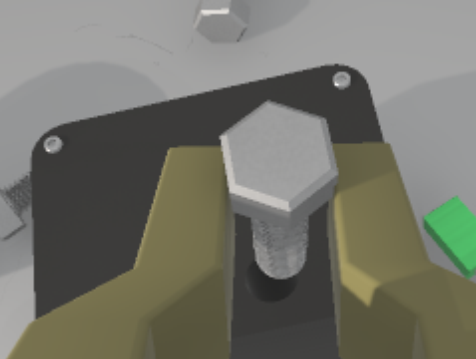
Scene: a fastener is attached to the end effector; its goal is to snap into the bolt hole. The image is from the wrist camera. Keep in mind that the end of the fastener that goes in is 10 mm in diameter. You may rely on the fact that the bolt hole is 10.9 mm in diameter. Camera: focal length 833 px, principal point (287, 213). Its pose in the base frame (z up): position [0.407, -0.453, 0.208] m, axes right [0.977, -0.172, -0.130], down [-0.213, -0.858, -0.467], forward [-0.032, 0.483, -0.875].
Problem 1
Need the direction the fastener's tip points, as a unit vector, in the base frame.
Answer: [-0.11, 0.12, -0.99]
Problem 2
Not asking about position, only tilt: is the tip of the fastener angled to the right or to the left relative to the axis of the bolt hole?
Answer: Left
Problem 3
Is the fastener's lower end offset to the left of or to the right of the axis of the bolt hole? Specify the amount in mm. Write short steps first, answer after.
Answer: Tip at (281, 255), bolt hole at (272, 276)
Gap along the axis ≈ 8.5 mm
Pushed straight in, it lands at (286, 273)
Its miss has a component of 15.3 px to the right
Scale that way ≈ 5.0 px/mm
Offset = 15.3 / 5.0 = 3.1 mm
So: 3.1 mm right
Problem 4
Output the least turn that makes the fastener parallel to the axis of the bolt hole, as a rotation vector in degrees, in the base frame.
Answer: [-7, -6, 0]
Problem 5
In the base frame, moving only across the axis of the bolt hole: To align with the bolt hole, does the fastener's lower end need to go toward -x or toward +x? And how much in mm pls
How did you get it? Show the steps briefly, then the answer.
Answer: Move to the right ≈ -3.1 mm, along [0.99, 0.13, 0.00]
Move away from the viewer ≈ 0.3 mm, along [-0.13, 0.99, 0.00]
x: -3.1 × 0.99 + 0.3 × -0.13 = -3.1 mm
So: 3.1 mm -x
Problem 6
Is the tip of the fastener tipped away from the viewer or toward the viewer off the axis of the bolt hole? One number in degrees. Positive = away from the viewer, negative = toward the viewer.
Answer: 8
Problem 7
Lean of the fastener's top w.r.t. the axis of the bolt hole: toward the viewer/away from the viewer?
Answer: Toward
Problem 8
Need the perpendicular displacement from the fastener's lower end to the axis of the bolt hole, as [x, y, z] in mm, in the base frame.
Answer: [-3.1, -0.1, 0.0]
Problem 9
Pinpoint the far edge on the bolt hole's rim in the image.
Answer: (264, 253)
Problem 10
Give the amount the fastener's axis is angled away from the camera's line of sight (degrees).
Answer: 19
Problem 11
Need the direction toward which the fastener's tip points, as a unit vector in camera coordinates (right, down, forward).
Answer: [0.00, 0.38, 0.93]
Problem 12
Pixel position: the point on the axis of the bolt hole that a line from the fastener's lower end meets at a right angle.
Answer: (265, 259)
